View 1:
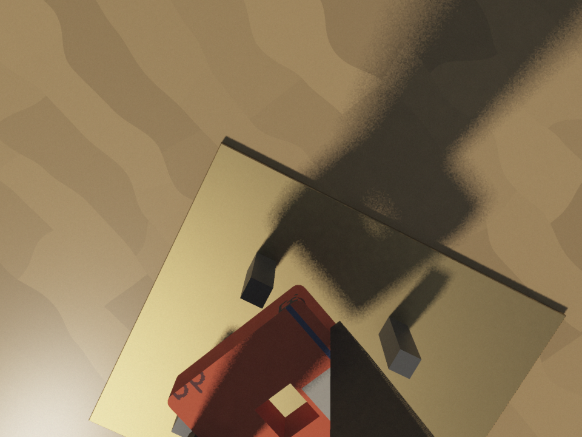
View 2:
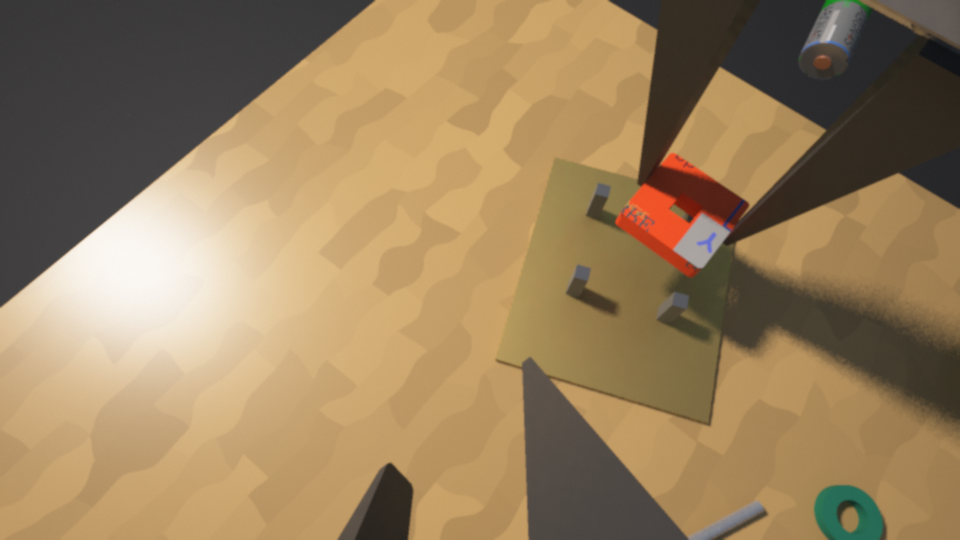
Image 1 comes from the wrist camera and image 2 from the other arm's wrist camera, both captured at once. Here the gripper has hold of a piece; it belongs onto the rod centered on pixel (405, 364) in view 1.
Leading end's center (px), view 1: (288, 390)
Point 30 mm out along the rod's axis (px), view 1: (426, 424)
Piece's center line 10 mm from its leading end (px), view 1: (287, 411)
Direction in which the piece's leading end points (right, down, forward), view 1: [0.02, -0.24, 0.97]
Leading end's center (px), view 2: (677, 219)
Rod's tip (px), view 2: (680, 300)
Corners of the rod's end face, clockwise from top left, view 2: (674, 291), (689, 295), (686, 309), (672, 305)
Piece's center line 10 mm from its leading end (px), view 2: (685, 208)
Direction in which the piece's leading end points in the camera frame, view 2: [-0.02, 0.37, 0.93]
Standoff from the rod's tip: 18.1 mm
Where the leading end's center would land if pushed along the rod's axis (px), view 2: (663, 236)
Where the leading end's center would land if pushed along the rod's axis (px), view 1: (289, 356)

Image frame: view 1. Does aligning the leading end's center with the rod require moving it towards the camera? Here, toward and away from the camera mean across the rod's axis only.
No

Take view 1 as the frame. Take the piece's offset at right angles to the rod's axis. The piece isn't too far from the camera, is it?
No, it isn't.

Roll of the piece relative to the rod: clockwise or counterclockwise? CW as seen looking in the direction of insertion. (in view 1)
Clockwise

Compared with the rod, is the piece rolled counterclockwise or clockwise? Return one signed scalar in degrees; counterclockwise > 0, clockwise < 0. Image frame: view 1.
-24
